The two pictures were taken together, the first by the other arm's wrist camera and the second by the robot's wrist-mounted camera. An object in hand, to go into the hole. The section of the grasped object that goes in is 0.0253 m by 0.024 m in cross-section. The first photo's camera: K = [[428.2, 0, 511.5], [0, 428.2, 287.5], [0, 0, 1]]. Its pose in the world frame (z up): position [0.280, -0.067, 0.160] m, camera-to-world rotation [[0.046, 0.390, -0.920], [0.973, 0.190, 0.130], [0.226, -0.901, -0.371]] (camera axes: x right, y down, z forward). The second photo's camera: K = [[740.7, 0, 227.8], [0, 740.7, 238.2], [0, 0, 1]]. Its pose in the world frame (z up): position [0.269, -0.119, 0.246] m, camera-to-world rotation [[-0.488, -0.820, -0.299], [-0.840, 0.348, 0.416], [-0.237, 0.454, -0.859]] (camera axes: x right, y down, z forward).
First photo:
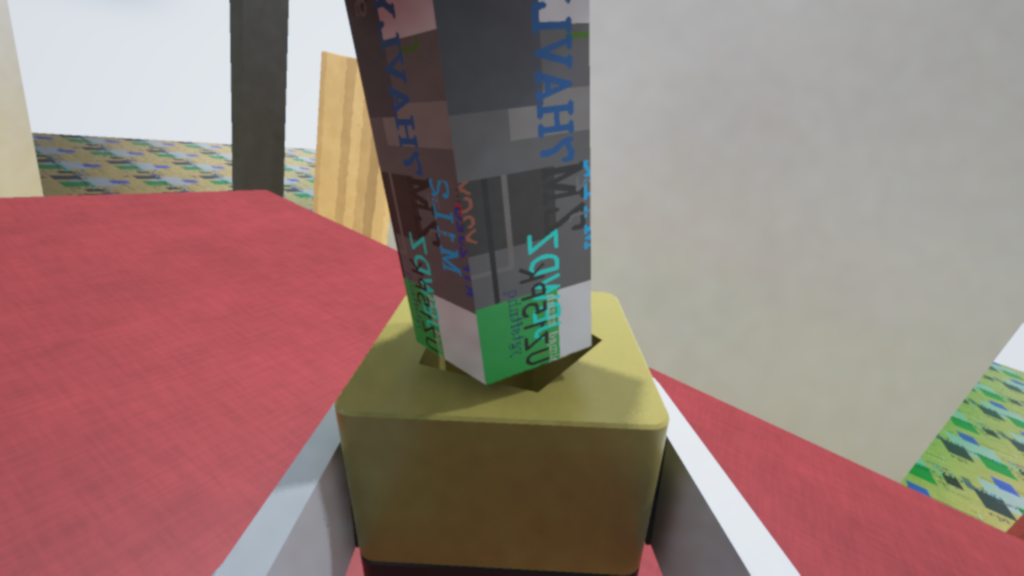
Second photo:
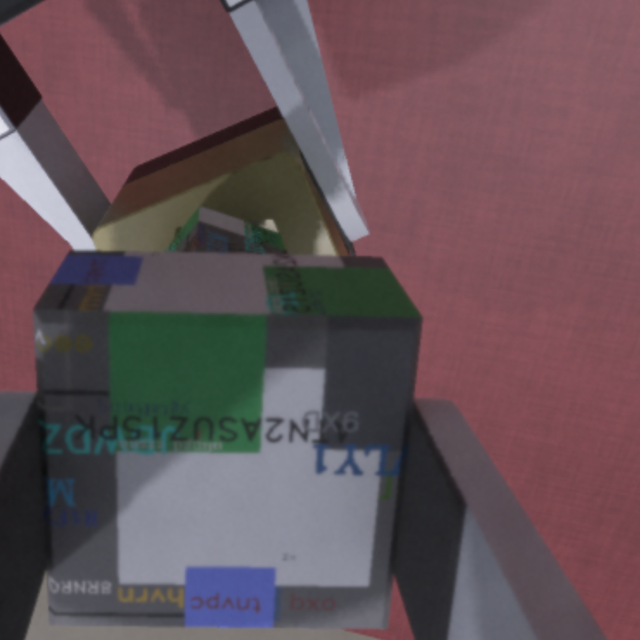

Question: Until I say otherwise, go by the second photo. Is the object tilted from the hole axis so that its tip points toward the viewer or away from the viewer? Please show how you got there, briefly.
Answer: If it were straight, the object would be seen about 25° from end-on
It's seen about 19° from end-on
Its back end leans 25 - 19 = 6° toward the viewer, so its tip points away from the viewer
Final answer: Away
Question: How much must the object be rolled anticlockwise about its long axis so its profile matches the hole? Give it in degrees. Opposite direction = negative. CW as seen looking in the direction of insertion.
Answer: 26
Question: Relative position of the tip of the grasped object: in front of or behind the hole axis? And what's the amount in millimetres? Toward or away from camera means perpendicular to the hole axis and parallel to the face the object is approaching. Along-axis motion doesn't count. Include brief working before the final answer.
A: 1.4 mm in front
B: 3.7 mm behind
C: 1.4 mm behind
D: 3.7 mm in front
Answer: The second photo: tip at (220, 270), hole at (231, 283)
The first photo: tip at (506, 333), hole at (507, 336)
Let g be the gap along the axis, d the offset away from the second photo's camera, and s the offset to the right in the second photo
s ≈ -2.3 mm
In the second photo it looks -2.1 mm out along the axis: 0.43 g + 0.9 d + 0.02 s = -2.1
In the first photo it looks 0.4 mm out along the axis: 0.87 g + 0.41 d + 0.28 s = 0.4
Solving: g = 2.9 mm, d = -3.7 mm
Final answer: D
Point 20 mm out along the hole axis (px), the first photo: (509, 215)
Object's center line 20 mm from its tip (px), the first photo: (492, 202)
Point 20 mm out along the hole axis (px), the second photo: (224, 335)
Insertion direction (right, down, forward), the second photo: [0.06, -0.37, 0.93]
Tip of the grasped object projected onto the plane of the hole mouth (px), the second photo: (221, 264)
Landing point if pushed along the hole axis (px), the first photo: (506, 350)
